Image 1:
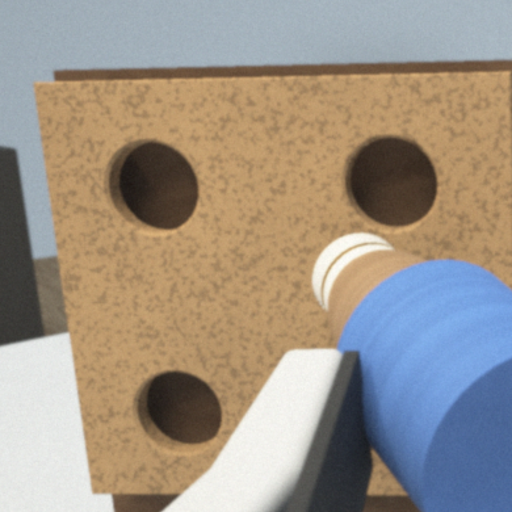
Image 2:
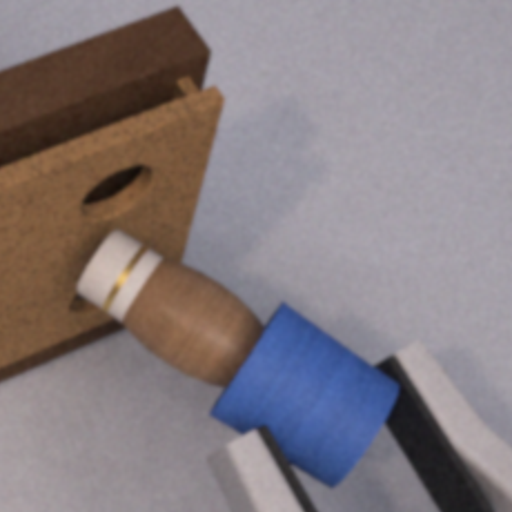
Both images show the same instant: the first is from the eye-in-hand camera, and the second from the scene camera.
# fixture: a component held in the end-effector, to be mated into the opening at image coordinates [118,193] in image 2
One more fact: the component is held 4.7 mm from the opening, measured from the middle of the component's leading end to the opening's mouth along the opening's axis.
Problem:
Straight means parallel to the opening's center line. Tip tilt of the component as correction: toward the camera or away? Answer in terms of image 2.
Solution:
As correction, the tip should be tilted 17° away from the camera.

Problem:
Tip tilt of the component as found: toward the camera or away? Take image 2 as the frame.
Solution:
As found, the tip is tilted 17° toward the camera.

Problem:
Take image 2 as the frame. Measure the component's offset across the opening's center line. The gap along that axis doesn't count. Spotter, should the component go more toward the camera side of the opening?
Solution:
Yes

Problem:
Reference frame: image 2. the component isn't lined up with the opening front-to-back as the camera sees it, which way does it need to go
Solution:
forward, toward the camera
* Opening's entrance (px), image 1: (390, 184)
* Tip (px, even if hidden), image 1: (356, 275)
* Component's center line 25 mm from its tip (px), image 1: (402, 323)
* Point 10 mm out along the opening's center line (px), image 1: (379, 191)
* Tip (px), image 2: (96, 259)
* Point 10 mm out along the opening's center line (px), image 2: (140, 230)
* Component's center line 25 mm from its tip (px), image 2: (193, 323)
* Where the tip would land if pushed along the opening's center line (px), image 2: (87, 243)
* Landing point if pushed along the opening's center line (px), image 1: (362, 269)

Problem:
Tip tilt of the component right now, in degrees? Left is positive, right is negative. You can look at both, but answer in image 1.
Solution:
+30°

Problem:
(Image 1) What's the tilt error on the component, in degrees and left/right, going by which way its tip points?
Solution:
30° left

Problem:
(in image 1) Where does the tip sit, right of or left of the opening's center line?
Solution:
Left

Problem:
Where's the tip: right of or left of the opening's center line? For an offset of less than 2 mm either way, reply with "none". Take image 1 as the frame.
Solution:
Left
